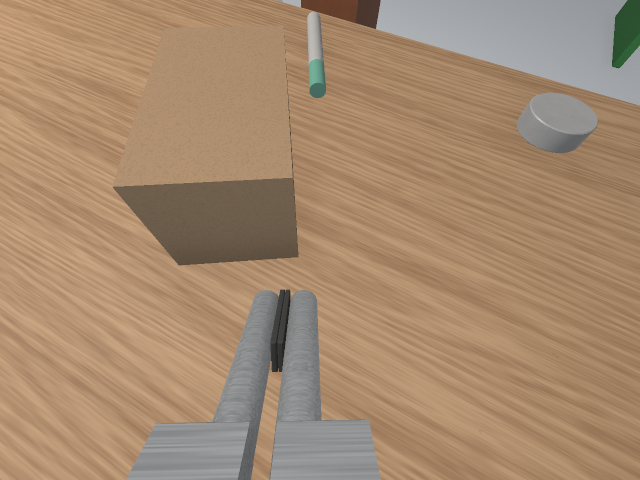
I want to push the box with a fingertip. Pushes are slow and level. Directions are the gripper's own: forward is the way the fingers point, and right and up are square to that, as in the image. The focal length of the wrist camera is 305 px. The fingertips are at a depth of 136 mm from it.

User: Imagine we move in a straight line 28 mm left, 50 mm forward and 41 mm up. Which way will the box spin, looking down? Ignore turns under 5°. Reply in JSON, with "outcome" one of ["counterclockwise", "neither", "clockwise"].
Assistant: {"outcome": "neither"}

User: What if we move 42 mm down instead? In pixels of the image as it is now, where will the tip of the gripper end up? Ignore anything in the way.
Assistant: [287, 375]

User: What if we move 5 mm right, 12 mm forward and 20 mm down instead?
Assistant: [297, 323]

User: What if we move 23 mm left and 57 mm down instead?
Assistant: [243, 400]

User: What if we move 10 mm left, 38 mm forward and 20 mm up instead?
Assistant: [271, 232]
